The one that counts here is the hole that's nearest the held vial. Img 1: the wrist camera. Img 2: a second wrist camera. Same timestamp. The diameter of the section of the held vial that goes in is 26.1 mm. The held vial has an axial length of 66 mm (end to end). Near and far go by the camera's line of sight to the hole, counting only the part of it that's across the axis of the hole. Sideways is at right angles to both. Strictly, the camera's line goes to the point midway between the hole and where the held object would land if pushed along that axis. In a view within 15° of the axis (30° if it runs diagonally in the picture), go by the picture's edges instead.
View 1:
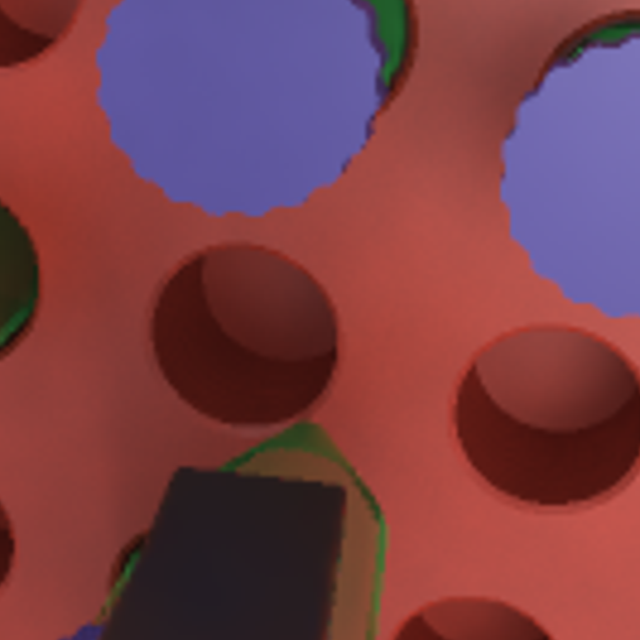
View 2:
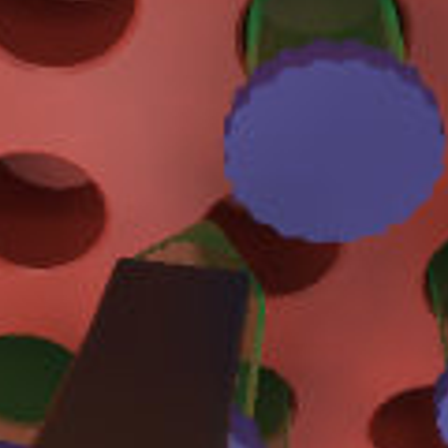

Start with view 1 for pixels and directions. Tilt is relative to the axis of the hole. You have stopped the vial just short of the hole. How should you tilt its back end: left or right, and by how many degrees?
Left, 8°
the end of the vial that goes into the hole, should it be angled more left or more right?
right
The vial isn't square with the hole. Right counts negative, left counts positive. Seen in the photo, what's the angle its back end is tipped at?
-8°
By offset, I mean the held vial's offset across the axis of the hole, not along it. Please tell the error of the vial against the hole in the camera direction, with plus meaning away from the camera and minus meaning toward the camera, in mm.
+3.6 mm
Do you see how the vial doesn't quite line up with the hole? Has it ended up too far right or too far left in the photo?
It's ended up too far right.
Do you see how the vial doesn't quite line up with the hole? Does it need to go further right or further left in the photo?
It needs to go further left.
